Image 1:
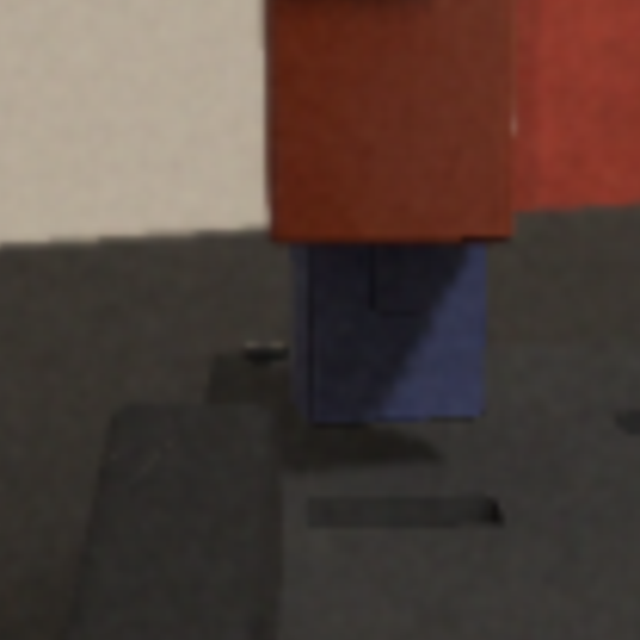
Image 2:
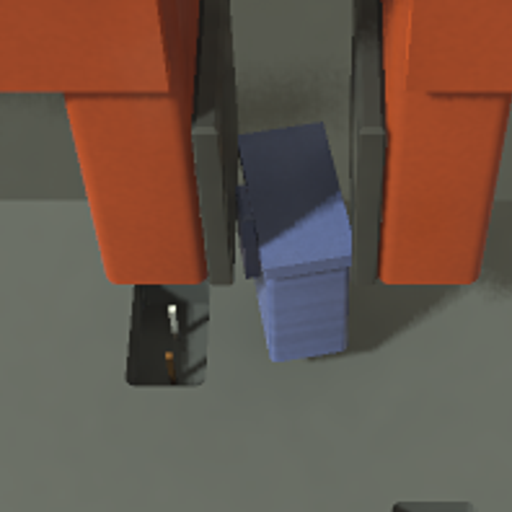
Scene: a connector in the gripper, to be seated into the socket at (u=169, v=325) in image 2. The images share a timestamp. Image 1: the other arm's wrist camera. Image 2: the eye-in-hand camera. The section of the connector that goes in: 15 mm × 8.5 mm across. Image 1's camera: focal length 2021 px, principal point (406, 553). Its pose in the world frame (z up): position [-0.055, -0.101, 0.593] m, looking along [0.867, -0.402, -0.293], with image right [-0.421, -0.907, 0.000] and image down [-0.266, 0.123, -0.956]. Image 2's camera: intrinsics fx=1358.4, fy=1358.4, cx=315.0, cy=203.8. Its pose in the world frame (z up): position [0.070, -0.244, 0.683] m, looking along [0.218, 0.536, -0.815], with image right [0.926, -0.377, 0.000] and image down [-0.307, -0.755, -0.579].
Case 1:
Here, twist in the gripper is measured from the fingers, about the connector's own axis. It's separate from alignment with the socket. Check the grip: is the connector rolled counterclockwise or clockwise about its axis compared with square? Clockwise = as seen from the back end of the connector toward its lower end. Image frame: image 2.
counterclockwise
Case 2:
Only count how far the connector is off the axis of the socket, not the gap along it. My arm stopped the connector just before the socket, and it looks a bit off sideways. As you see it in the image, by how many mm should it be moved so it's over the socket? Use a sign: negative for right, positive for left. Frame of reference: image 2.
+14.5 mm
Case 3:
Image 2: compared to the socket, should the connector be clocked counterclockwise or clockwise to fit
clockwise
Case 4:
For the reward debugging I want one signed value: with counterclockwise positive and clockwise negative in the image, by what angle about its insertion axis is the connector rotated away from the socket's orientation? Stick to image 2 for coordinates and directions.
11°
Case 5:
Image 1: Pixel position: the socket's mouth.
(402, 511)
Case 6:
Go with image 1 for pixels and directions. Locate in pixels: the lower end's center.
(387, 411)
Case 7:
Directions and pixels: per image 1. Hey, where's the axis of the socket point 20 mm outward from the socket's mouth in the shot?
(402, 255)
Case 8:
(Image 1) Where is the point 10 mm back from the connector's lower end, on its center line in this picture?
(387, 293)
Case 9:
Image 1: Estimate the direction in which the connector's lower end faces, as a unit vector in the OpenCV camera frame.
[0.00, 0.96, 0.29]
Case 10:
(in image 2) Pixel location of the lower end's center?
(297, 299)
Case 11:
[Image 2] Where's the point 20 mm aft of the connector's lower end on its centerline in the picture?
(294, 193)
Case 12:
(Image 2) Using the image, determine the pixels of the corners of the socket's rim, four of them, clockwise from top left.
(135, 268), (211, 268), (205, 386), (124, 386)
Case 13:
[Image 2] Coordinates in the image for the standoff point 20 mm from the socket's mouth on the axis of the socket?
(152, 225)
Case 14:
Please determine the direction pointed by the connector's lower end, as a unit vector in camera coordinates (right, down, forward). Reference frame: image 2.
[0.00, 0.58, 0.82]
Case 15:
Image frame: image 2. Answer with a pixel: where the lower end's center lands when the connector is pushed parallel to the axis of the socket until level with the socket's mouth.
(297, 320)
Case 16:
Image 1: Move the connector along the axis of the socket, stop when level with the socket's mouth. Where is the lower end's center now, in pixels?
(387, 464)
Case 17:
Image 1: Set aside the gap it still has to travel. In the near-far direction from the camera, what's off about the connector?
It's too far from the camera.
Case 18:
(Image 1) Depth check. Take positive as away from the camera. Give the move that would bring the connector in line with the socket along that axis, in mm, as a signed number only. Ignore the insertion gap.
-14.5
